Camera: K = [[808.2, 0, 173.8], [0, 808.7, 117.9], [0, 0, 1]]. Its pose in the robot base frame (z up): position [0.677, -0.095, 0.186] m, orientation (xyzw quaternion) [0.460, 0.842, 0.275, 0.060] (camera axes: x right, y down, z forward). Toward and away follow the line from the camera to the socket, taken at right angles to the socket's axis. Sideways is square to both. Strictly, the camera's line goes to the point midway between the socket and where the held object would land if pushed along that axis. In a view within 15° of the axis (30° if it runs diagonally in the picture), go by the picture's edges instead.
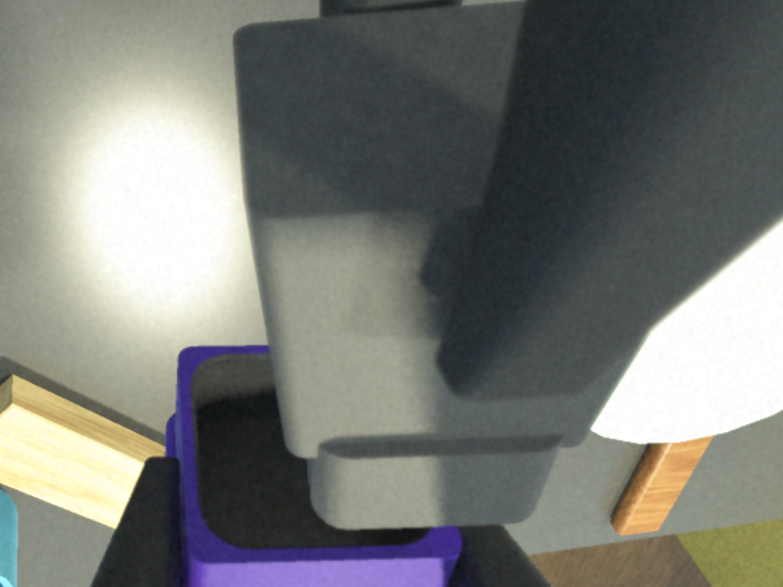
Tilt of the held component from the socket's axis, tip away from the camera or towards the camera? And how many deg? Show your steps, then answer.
If it were straight, the held component would be seen about 40° from end-on
It's seen about 29° from end-on
Its back end leans 40 - 29 = 11° towards the camera, so its tip points away from the camera
Answer: away, 11°

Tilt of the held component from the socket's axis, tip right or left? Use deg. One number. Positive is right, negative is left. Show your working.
Tip at [405, 425]
50 mm back along its center line: [447, 131]
If it were straight, that would be at [499, 81]
The difference has a component of 44.2 px left
At about 11.73 px/mm, that's 44.2 / 11.73 = 3.8 mm
Its back end leans asin(3.8 / 50) = 4° that way, so its tip points right
Answer: 4

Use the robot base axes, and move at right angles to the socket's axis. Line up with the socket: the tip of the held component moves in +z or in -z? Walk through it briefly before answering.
Move right ≈ -12.1 mm, along [-0.48, 0.73, 0.49]
Move away from the camera ≈ 1.1 mm, along [-0.28, 0.40, -0.87]
z: -12.1 × 0.49 + 1.1 × -0.87 = -6.9 mm
Answer: -z

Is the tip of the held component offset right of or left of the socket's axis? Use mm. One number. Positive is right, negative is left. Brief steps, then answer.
Tip at [405, 425], socket at [304, 438]
Gap along the axis ≈ 10.2 mm
Pushed straight in, it lands at [391, 474]
Its miss has a component of 93.0 px right
Scale that way ≈ 7.7 px/mm
Offset = 93.0 / 7.7 = 12.1 mm
Answer: 12.1

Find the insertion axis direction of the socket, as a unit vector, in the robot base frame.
[0.83, 0.56, -0.01]

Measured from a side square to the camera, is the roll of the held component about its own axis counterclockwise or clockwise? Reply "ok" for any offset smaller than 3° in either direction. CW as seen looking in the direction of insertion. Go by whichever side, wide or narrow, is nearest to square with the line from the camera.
counterclockwise

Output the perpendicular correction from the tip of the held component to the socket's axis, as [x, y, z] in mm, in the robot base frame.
[5.5, -8.4, -6.9]

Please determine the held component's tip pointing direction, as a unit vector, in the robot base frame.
[0.73, 0.67, -0.14]

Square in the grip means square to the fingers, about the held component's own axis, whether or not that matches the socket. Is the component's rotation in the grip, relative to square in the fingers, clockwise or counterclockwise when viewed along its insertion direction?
Clockwise

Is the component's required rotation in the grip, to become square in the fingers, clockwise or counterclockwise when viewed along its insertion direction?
Counterclockwise

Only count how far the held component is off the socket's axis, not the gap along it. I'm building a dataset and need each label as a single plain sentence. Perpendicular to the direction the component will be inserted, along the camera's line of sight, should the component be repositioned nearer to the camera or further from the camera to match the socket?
It should be repositioned further from the camera.

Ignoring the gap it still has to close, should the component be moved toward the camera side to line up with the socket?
No

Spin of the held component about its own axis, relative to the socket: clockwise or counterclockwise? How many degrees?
clockwise, 4°

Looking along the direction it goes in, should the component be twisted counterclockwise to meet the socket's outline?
Yes.

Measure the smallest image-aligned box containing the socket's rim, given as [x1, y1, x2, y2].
[192, 354, 443, 546]

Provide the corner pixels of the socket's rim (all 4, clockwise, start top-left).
[192, 357], [382, 354], [443, 539], [206, 546]

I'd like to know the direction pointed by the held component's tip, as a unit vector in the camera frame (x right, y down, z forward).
[0.11, 0.76, 0.65]

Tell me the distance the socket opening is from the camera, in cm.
12.2 cm

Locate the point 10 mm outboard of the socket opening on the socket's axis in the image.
[313, 390]
